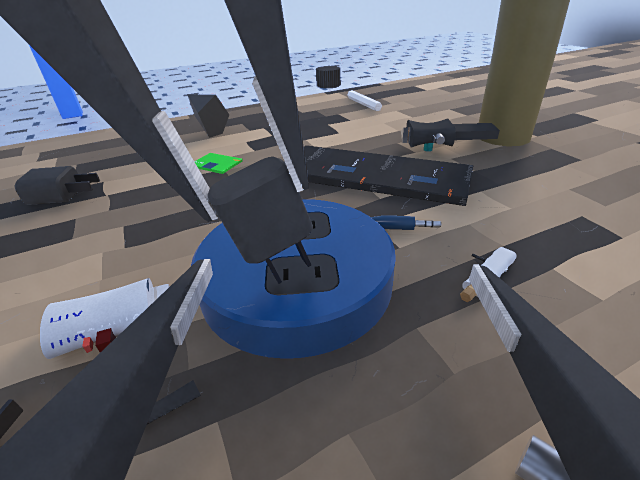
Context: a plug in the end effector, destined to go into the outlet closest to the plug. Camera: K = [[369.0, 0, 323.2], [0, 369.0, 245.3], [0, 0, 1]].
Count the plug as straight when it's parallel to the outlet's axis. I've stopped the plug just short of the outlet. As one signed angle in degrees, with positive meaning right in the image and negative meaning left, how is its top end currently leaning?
-16°
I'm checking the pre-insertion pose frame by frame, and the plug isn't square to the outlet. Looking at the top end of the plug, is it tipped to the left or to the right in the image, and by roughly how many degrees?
To the left, about 16°
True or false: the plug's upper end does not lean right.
true
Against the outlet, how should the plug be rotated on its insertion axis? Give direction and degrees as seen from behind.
Clockwise 21°
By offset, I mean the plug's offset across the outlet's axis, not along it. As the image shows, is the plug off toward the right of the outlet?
No
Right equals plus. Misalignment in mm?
-3.4 mm
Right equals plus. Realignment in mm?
3.4 mm
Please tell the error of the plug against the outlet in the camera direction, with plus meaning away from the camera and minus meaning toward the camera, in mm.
-3.6 mm
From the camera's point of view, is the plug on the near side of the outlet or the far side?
The near side.
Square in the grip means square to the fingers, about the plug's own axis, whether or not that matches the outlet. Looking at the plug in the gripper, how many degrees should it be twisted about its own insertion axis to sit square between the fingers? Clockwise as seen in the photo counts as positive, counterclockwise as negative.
21°
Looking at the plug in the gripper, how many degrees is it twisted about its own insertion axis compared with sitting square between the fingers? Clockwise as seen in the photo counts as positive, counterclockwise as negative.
-21°
